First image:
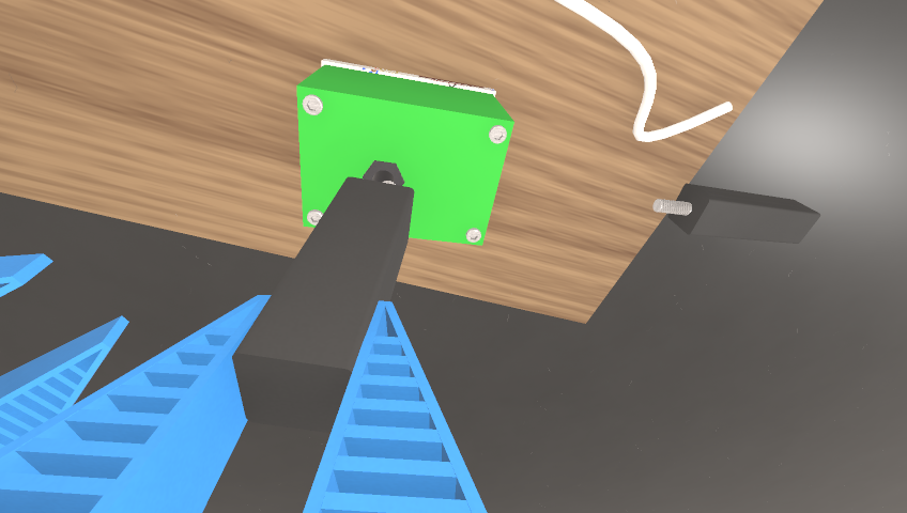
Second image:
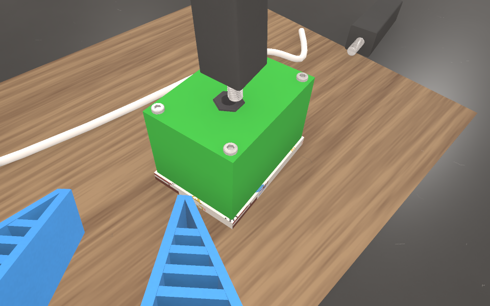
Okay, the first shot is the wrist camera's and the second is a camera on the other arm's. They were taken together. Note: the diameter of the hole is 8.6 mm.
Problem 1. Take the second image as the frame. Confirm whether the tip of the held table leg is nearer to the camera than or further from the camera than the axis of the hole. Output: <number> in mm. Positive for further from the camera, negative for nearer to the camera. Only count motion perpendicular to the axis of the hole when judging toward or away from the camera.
+0.3

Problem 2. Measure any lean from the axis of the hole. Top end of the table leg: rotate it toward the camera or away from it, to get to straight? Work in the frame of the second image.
Away

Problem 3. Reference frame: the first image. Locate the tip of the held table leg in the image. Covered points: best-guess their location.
[388, 189]

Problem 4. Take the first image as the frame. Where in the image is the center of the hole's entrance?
[383, 180]

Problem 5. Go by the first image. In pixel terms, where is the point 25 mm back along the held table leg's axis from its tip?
[375, 218]

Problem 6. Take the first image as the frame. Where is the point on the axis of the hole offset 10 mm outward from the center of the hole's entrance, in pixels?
[381, 190]

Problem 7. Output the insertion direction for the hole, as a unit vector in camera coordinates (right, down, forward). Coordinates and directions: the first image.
[-0.08, -0.56, 0.82]

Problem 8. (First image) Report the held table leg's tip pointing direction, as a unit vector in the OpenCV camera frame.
[0.04, -0.56, 0.83]

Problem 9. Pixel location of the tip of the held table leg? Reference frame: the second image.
[235, 96]

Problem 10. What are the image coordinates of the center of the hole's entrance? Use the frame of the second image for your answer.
[228, 100]

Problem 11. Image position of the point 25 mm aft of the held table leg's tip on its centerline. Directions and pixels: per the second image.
[233, 58]

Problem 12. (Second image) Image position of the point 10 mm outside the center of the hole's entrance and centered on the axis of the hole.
[228, 84]

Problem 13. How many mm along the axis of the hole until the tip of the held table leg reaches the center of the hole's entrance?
2.1 mm

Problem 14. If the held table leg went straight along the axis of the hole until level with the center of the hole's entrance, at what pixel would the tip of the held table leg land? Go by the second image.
[235, 99]

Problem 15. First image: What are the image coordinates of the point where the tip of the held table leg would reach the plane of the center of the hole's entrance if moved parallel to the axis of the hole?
[388, 187]
